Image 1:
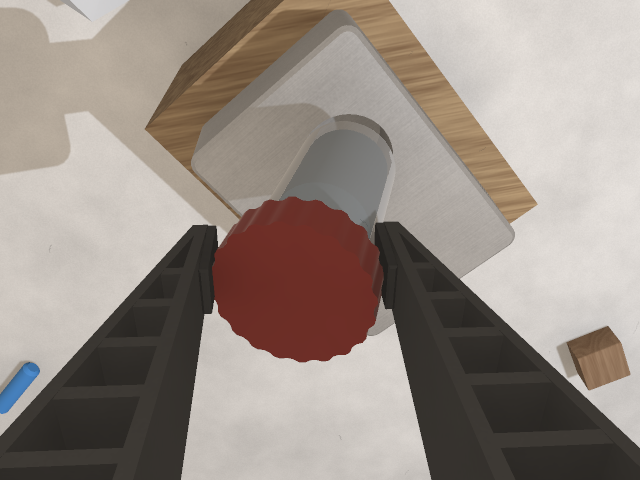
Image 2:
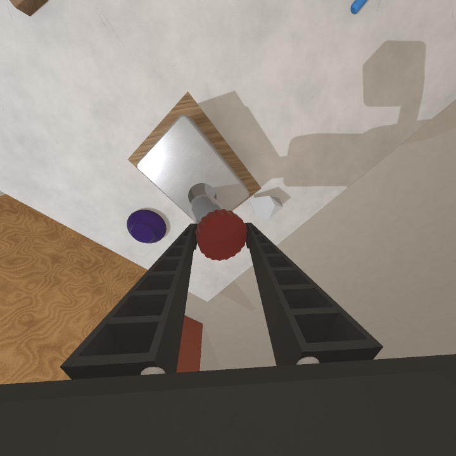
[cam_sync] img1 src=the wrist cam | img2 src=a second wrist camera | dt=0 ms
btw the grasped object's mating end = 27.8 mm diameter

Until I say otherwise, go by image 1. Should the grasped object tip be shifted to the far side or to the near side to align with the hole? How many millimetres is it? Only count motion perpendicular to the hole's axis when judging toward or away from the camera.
Far side, 5.1 mm
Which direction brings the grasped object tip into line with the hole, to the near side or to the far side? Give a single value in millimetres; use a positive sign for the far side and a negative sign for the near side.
5.1
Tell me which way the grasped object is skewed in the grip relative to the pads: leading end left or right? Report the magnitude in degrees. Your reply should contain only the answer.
Right, 16°
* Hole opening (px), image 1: [347, 159]
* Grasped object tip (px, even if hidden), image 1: [347, 166]
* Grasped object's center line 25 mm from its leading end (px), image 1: [329, 208]
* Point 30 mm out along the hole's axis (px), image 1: [358, 200]
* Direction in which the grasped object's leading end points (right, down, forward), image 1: [0.22, -0.52, 0.83]
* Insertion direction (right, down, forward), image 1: [-0.06, -0.49, 0.87]
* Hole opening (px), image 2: [202, 197]
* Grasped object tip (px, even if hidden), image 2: [203, 208]
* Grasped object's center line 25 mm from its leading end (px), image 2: [210, 217]
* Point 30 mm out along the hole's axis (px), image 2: [200, 208]
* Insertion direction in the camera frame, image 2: [-0.06, -0.49, 0.87]
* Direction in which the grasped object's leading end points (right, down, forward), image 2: [-0.33, -0.42, 0.84]
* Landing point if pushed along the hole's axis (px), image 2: [204, 201]
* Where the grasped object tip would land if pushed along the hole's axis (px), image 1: [341, 144]
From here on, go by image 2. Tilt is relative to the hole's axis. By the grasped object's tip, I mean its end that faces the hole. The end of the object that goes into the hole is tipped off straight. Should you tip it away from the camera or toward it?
toward
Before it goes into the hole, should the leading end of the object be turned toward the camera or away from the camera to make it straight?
toward
